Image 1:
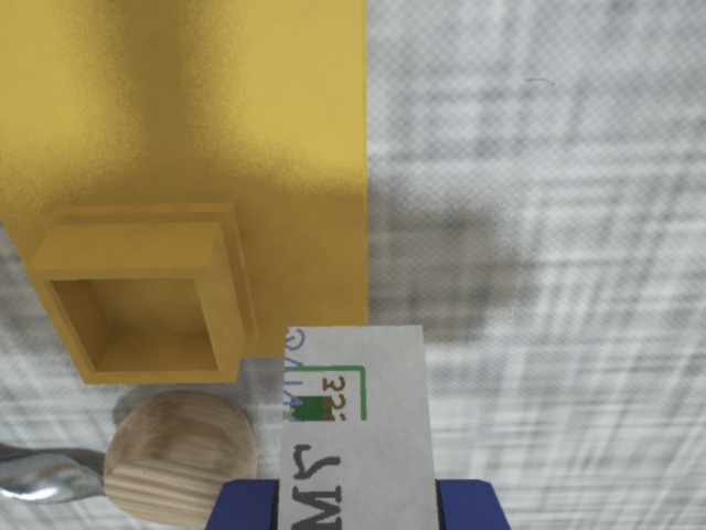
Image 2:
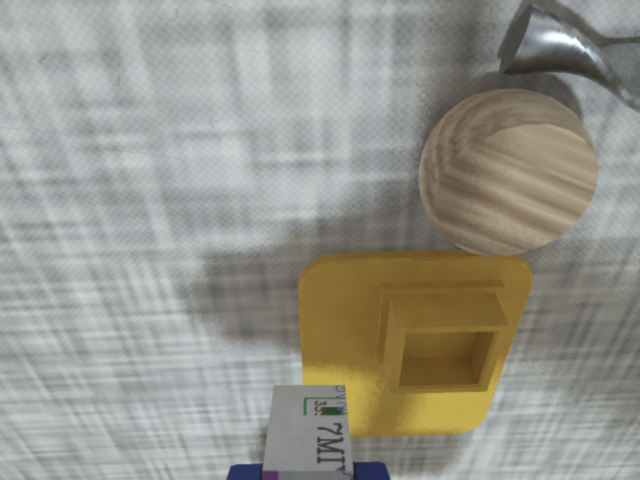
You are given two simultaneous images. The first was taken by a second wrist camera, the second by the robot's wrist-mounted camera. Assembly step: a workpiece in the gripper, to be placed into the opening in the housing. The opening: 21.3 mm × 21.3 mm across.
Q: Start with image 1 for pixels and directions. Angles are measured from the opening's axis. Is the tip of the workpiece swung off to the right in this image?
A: No.
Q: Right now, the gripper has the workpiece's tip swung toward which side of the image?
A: Left
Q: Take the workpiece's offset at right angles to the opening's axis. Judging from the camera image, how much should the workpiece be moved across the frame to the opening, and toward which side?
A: 31.1 mm toward the left
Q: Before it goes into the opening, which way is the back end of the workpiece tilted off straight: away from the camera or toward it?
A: The back end is tilted 20° away from the camera.
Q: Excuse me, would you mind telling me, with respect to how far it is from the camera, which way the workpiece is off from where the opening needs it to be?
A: Too near the camera
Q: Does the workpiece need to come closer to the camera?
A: No.
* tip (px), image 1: (354, 349)
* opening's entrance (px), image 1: (139, 331)
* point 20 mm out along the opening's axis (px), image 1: (95, 443)
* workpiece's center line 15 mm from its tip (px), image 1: (356, 463)
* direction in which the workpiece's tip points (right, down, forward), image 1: [-0.02, -0.88, 0.47]
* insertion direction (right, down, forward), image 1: [0.00, -0.65, 0.76]
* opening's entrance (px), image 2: (444, 362)
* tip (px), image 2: (309, 414)
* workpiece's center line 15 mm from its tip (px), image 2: (308, 458)
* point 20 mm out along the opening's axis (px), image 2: (464, 435)
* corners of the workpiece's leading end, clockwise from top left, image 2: (273, 384), (344, 384), (343, 443), (275, 443)
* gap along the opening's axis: 9.8 mm
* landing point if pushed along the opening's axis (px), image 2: (309, 380)
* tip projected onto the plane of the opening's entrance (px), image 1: (353, 299)
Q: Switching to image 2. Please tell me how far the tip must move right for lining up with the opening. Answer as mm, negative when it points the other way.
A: +34.8
